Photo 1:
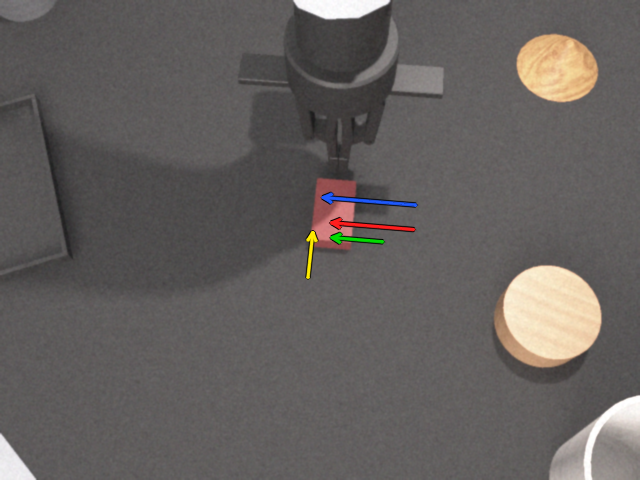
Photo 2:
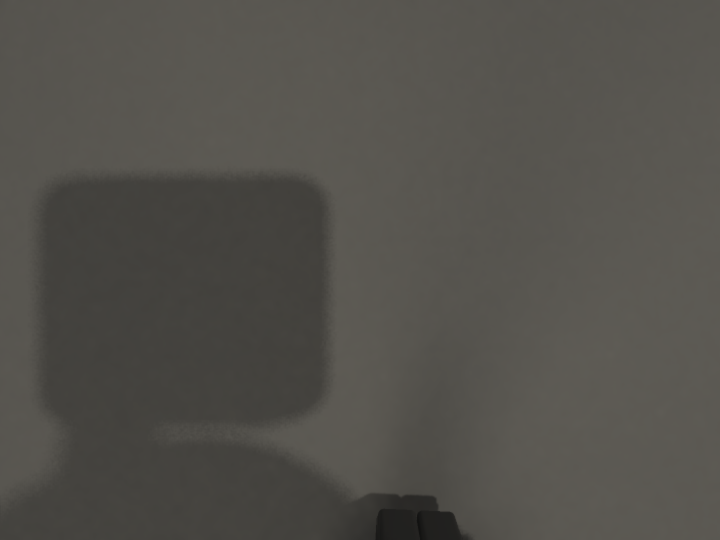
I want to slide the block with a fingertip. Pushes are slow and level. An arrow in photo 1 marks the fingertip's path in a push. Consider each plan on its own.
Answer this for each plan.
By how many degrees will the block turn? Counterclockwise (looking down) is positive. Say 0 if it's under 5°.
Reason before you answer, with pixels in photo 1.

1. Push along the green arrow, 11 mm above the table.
Center of mass: (333, 213)
Path: (382, 241) to (332, 237)
Looking along the push, its line passes 21 mm left of the center of mass.
Pushing on the left turns it clockwise.
Answer: -33

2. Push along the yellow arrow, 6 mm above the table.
Center of mass: (333, 213)
Path: (307, 277) to (312, 232)
Looking along the push, its line passes 15 mm left of the center of mass.
Pushing on the left turns it clockwise.
Answer: -12
